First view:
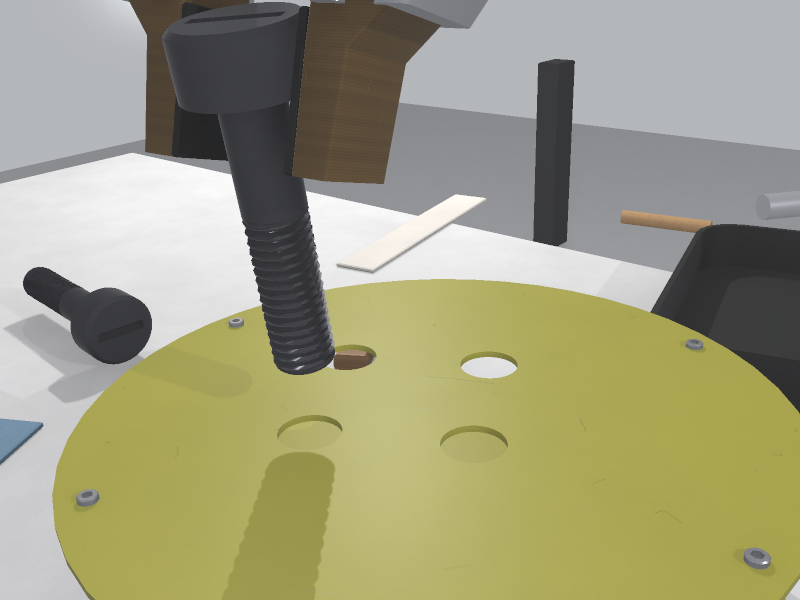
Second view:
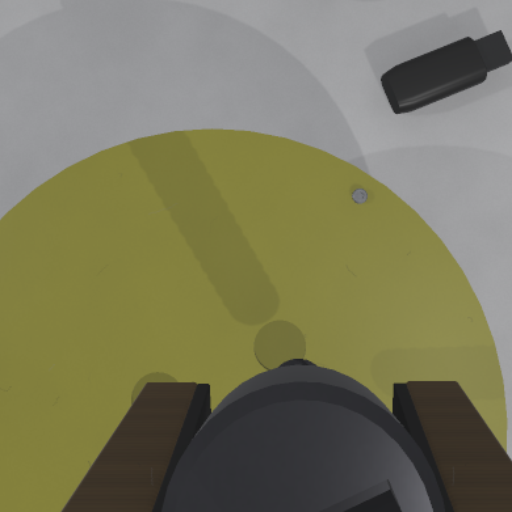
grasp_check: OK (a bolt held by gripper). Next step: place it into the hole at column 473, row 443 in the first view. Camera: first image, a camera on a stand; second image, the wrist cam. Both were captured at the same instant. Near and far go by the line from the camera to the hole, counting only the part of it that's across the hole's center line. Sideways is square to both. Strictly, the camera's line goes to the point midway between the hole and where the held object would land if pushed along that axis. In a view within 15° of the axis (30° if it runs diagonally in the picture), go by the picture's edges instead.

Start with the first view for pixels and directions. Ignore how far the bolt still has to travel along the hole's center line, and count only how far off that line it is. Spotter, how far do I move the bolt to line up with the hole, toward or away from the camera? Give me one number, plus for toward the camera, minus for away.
+18 mm
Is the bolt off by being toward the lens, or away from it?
Away from the lens, 18 mm.
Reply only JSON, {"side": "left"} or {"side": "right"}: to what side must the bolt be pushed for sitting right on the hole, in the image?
{"side": "right"}
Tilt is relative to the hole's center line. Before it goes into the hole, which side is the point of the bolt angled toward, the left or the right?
It's angled toward the right.
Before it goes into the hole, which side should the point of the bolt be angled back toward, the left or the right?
It should be angled back toward the left.
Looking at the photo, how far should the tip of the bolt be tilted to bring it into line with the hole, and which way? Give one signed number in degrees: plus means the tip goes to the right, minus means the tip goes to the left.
-5°
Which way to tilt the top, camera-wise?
Away from the camera.
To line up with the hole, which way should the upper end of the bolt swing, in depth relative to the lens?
Away from the lens
